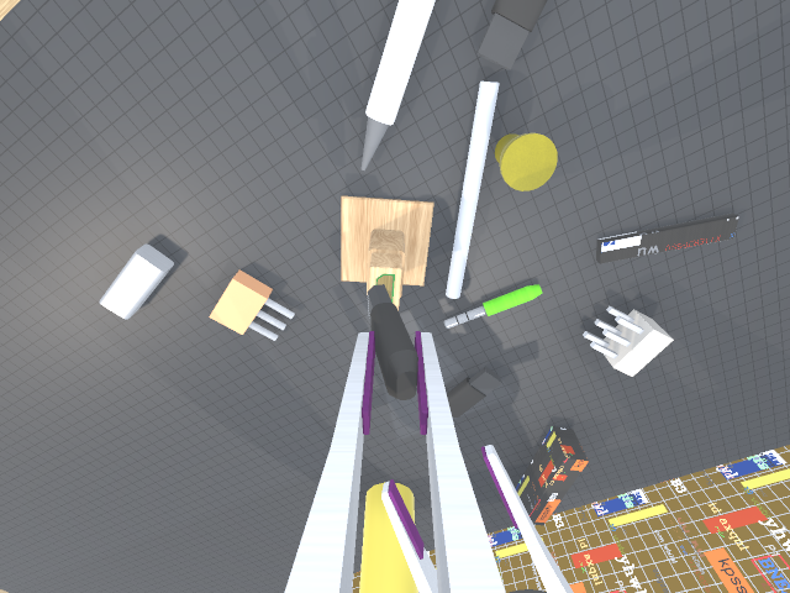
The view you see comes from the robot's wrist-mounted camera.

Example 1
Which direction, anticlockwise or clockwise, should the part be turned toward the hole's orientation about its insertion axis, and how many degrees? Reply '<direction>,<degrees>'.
clockwise,4

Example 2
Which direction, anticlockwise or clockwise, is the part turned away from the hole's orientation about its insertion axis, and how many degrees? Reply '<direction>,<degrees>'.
anticlockwise,4

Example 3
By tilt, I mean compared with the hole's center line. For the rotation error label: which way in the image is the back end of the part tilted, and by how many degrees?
Right, 14°

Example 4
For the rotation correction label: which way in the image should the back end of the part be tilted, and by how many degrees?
Left, 14°

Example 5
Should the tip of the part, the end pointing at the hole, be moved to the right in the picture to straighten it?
Yes

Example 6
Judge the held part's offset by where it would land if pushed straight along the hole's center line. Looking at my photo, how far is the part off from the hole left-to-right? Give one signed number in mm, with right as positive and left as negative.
-4 mm

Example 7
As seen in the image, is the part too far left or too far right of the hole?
Too far left

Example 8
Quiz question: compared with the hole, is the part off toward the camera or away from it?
Toward it

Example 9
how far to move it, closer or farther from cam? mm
farther, 9 mm
